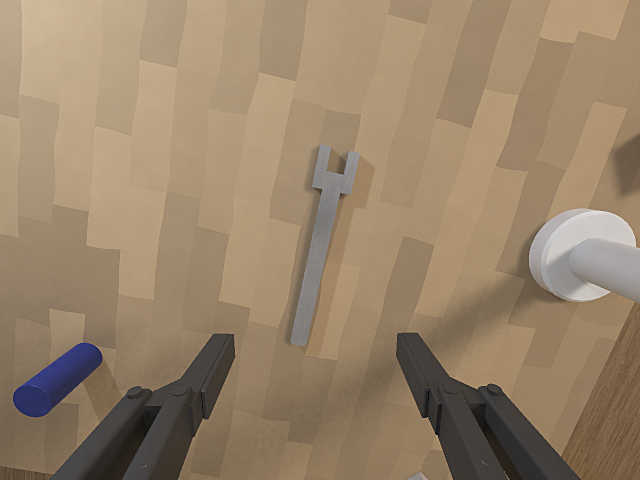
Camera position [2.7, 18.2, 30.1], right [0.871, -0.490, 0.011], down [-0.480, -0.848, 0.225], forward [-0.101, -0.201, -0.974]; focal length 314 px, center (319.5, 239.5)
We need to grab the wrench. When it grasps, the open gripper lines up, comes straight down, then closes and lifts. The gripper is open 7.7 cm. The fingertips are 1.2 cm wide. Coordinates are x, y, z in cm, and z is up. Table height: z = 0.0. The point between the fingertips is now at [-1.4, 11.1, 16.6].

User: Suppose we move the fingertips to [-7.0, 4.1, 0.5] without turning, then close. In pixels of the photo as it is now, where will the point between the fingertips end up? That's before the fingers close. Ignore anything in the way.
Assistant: [302, 336]

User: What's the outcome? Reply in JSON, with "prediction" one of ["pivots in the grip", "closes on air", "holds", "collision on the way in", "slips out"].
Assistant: {"prediction": "pivots in the grip"}

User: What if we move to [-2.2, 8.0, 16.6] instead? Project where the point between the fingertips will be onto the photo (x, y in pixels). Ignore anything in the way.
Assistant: [332, 399]

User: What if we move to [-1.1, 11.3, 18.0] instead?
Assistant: [320, 356]
